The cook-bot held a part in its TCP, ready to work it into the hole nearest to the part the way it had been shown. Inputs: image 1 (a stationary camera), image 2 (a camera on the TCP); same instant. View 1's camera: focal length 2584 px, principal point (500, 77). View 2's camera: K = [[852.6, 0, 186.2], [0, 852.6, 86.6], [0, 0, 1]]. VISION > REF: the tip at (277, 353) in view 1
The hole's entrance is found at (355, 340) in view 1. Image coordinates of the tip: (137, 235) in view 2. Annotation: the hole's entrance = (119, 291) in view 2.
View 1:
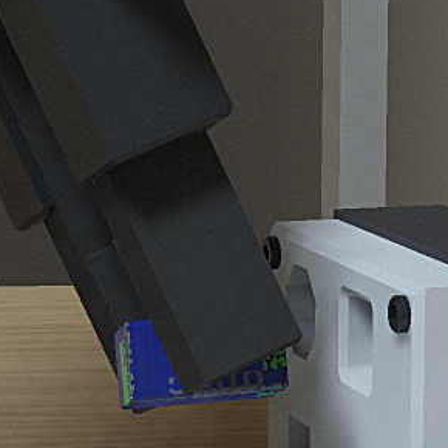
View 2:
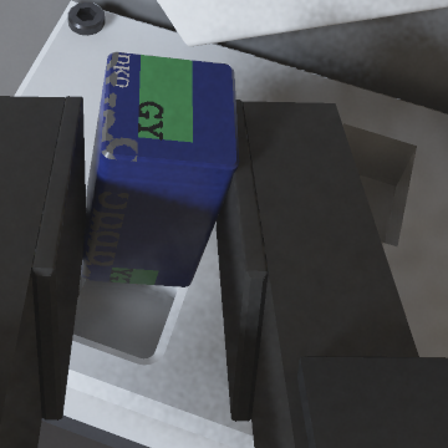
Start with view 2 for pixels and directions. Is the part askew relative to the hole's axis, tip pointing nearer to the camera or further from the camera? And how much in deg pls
0°
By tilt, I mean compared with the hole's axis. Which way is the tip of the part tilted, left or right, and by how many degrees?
Left, 5 degrees
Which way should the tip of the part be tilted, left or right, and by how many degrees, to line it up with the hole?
Right, 5 degrees
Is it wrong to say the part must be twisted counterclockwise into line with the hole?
Yes
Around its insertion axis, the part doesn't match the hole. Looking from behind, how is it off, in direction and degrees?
Counter-clockwise by 19°
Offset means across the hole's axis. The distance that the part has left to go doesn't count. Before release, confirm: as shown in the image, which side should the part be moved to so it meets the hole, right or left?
Left
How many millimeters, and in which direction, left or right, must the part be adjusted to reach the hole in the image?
2.1 mm, left
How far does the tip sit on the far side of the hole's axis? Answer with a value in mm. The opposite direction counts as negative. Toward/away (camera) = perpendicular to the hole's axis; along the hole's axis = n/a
1.3
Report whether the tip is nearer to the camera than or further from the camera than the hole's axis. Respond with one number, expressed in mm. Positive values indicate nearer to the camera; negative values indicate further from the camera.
-1.3
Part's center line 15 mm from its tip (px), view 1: (197, 360)
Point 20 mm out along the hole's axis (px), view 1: (253, 347)
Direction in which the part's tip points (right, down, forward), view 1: [0.95, -0.05, 0.31]
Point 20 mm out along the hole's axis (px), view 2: (122, 223)
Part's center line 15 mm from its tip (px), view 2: (153, 175)
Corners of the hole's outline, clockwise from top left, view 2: (90, 229), (187, 262), (151, 358), (48, 321)
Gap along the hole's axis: 14.9 mm
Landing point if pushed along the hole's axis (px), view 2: (134, 283)
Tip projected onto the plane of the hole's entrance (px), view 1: (352, 348)
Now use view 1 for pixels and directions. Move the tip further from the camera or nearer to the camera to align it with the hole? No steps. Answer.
Nearer
